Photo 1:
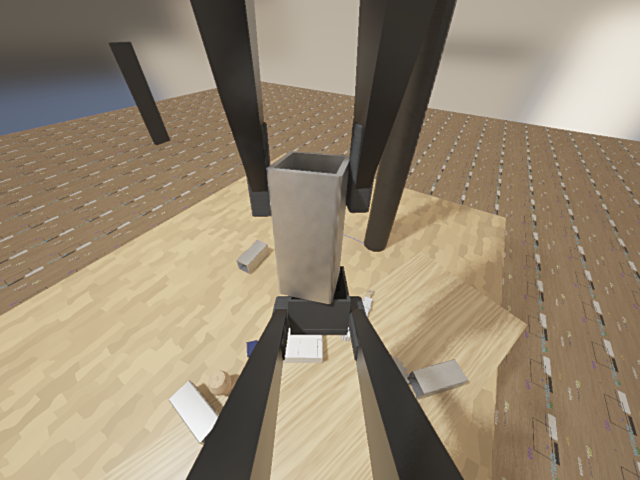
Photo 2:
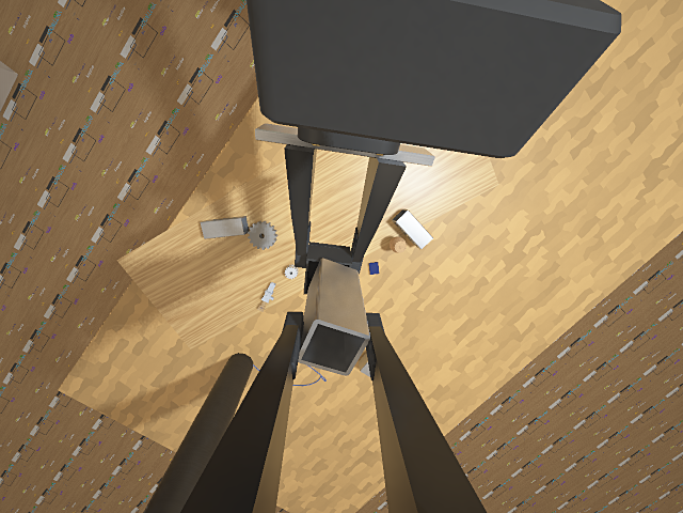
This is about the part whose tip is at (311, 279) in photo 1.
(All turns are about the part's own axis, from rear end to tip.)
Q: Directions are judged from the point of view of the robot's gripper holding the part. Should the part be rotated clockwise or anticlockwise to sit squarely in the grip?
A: Anticlockwise
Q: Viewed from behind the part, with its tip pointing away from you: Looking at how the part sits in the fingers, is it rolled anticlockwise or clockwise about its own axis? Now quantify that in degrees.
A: Clockwise, 20°
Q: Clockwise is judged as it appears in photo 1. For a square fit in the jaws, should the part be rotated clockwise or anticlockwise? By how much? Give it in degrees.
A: Anticlockwise, 20°
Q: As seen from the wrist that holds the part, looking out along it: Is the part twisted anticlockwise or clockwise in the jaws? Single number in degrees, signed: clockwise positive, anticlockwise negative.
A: 20
